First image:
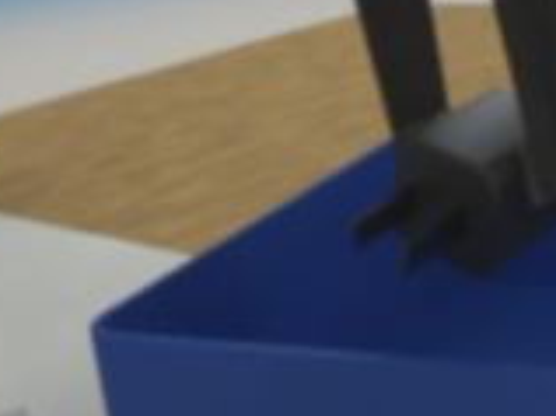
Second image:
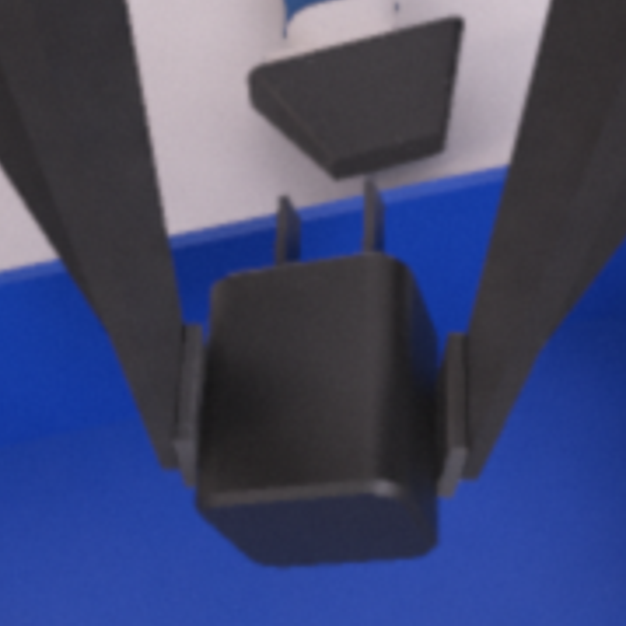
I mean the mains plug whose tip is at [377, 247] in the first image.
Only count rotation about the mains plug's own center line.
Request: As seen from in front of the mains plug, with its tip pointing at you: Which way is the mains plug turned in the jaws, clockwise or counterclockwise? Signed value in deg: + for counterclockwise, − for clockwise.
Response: -18
